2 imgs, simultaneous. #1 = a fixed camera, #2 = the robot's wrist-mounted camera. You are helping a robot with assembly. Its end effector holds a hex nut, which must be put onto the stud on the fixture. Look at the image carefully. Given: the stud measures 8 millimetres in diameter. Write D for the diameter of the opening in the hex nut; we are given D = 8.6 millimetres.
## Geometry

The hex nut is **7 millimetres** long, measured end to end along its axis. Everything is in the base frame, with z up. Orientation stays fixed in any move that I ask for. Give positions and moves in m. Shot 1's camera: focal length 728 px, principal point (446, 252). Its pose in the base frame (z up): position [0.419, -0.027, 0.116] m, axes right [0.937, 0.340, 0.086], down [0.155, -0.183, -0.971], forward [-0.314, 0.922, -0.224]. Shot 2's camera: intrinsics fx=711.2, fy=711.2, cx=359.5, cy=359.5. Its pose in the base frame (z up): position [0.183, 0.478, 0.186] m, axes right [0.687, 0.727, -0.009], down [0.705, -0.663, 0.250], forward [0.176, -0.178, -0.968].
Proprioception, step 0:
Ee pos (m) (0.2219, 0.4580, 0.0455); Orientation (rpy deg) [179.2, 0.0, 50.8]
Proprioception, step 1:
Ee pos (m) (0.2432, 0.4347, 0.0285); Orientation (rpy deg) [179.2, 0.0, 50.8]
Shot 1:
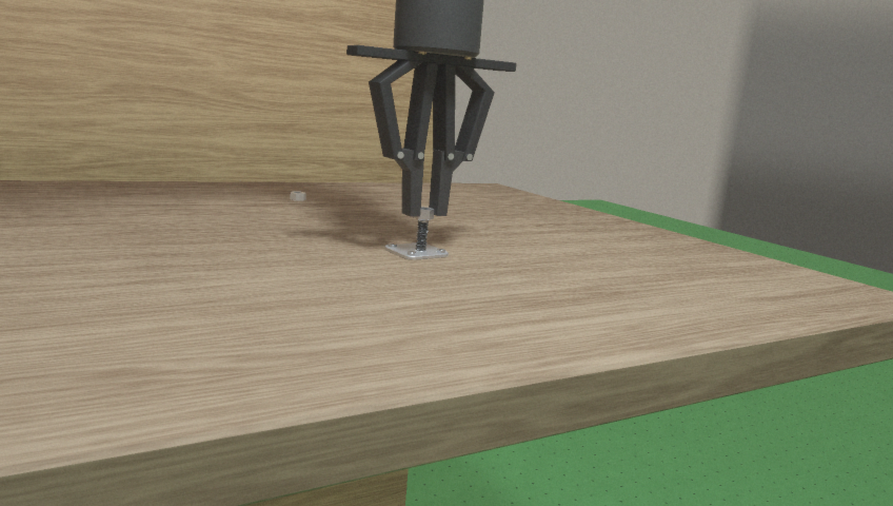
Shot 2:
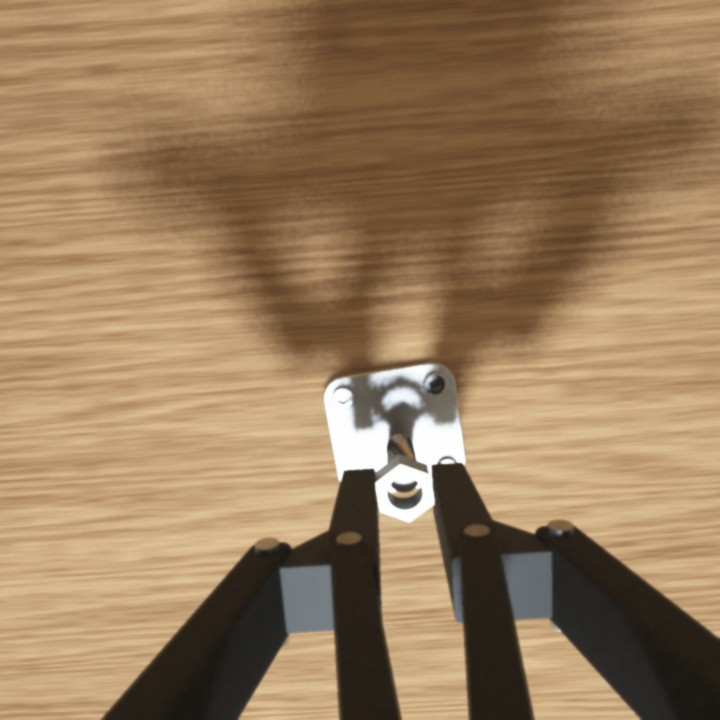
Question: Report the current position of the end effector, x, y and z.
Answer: (0.2432, 0.4347, 0.0285)

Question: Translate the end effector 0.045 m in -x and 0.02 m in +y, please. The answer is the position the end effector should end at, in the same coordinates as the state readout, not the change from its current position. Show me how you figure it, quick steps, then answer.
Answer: Now at (0.2432, 0.4347, 0.0285)
Move by (-0.0450, 0.0200, 0.0000)
x: 0.2432 - 0.0450 = 0.1982
y: 0.4347 + 0.0200 = 0.4547
z: 0.0285 + 0.0000 = 0.0285
Answer: (0.1982, 0.4547, 0.0285)
